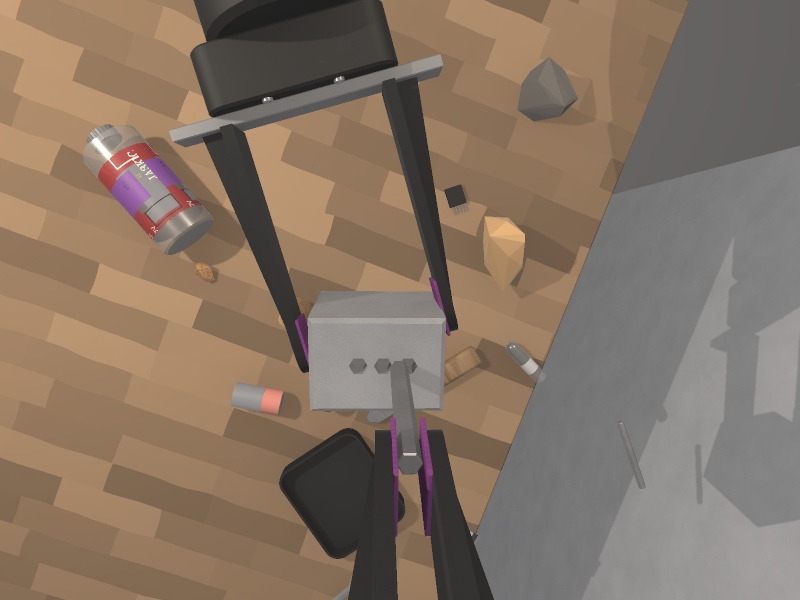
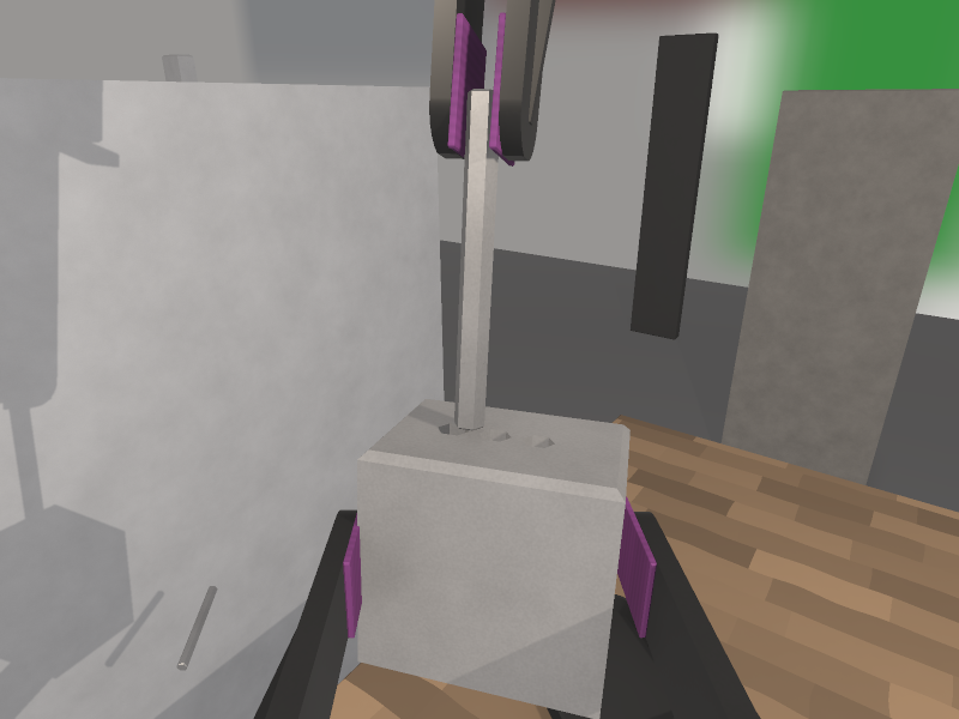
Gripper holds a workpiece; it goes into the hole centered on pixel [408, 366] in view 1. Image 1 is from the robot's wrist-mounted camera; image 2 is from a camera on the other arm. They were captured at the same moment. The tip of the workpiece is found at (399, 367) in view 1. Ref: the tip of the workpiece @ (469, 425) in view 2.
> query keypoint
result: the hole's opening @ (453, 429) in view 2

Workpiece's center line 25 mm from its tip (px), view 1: (401, 389)
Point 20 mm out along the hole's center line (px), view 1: (410, 382)
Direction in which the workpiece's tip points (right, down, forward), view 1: [-0.04, -0.23, 0.97]
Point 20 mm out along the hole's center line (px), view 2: (456, 357)
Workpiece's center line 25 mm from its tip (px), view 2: (473, 333)
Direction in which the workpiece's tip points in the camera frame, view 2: [-0.05, 0.96, 0.26]
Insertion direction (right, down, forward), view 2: [-0.05, 0.96, 0.26]
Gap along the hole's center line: 1.5 mm
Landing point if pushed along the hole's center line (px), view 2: (468, 431)
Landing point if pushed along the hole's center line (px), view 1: (398, 366)

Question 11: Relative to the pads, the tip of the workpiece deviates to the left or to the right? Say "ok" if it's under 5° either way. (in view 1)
ok
